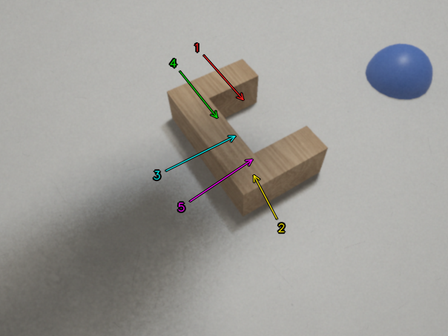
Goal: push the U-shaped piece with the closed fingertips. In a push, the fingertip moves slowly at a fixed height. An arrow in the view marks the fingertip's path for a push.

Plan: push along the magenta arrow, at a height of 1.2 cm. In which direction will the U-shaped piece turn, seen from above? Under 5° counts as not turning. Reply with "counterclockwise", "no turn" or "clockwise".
counterclockwise
